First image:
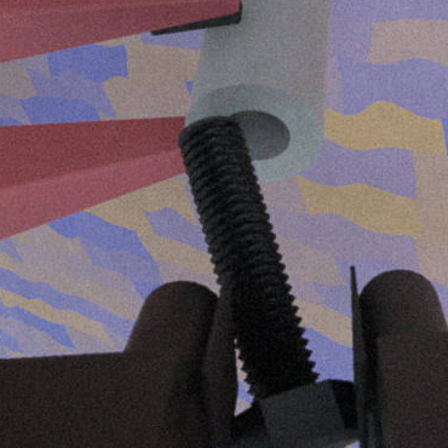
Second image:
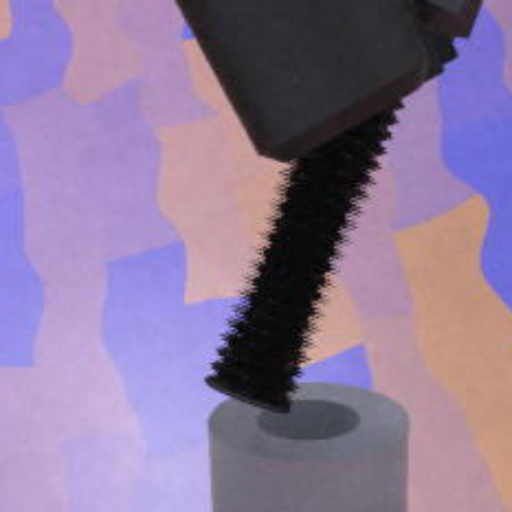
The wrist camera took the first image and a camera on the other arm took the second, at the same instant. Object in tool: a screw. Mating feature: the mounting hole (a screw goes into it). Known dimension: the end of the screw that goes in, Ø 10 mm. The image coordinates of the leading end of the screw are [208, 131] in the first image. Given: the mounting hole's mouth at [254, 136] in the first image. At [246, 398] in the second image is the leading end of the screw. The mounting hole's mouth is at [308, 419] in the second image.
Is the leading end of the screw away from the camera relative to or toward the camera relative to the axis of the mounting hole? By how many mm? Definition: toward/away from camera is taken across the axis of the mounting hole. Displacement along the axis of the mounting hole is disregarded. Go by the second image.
Toward, 4.8 mm
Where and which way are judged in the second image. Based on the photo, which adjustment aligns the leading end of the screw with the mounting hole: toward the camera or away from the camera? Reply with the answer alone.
Away
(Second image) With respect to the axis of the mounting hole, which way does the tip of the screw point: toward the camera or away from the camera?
Toward
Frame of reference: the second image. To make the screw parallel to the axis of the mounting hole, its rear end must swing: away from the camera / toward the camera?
Toward
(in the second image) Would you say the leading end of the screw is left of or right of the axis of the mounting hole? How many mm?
Left, 6.6 mm
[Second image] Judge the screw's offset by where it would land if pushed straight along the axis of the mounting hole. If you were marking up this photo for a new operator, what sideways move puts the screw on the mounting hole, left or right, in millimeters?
Right, 6.6 mm
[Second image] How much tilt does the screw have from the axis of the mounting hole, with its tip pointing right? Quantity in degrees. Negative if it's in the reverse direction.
-22
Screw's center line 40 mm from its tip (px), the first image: [284, 386]
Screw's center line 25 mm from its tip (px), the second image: [330, 168]
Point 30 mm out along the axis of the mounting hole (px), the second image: [304, 142]
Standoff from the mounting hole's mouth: 4.6 mm
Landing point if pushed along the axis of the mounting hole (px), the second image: [248, 438]
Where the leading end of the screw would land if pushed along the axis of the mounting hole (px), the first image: [212, 110]
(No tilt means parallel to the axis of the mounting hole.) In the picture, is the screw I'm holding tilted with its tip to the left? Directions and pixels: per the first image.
Yes
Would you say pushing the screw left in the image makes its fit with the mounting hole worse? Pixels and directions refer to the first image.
Yes
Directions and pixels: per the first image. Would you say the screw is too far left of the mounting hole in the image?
Yes
